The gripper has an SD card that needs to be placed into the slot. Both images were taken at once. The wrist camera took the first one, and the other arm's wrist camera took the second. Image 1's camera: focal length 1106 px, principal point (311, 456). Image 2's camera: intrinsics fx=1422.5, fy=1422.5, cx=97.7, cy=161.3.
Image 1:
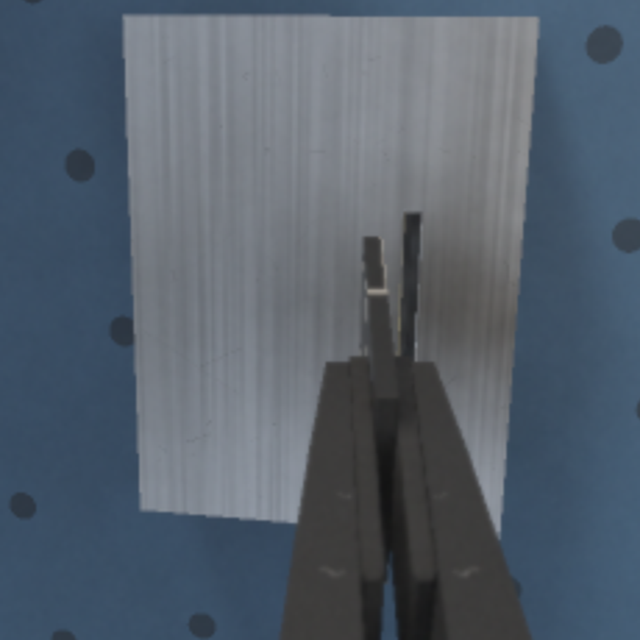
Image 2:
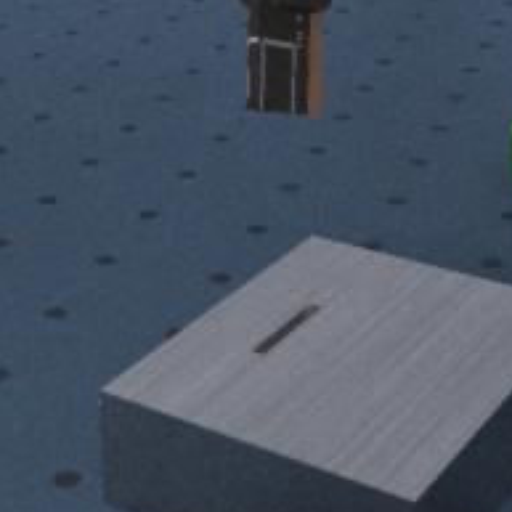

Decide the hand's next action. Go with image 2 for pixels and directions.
Swing the SD card's tail end 22 degrees towards the camera, pivoting on its leading end. Move the SD card 2 mm right and 3 mm away from the camera. Then push it straight in.
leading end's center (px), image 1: (368, 326)
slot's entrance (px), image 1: (409, 290)
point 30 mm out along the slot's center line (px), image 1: (387, 327)
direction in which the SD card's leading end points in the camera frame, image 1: [0.00, -0.62, 0.79]
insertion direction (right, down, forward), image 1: [0.18, -0.31, 0.93]
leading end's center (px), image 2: (284, 113)
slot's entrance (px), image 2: (287, 327)
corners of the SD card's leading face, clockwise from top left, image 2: (246, 109), (256, 109), (319, 116), (310, 116)
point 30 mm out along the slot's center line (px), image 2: (290, 191)
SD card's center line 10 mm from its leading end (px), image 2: (285, 60)
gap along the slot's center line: 47 mm
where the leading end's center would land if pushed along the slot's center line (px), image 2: (280, 335)
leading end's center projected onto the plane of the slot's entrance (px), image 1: (408, 266)
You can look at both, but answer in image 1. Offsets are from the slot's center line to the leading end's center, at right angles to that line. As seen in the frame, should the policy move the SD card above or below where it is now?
Below
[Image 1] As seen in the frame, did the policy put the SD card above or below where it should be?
Above
